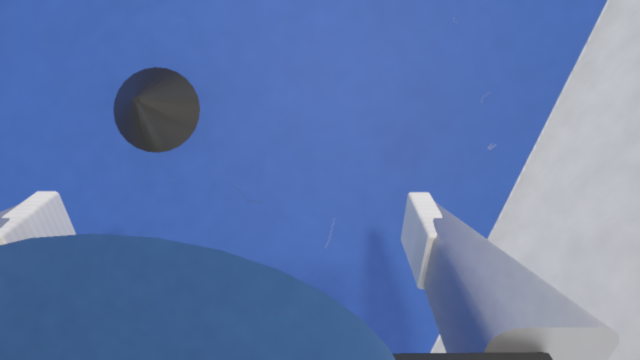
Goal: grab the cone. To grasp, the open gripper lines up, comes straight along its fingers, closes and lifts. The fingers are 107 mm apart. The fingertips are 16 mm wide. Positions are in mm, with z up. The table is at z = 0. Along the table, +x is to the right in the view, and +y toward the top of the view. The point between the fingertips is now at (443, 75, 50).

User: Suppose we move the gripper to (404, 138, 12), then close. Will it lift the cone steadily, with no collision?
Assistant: No.

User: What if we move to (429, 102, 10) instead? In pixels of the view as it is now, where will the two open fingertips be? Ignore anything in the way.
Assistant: (102, 147) and (347, 148)

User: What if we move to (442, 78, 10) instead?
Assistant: (133, 201) and (377, 202)

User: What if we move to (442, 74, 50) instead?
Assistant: (64, 221) and (399, 221)
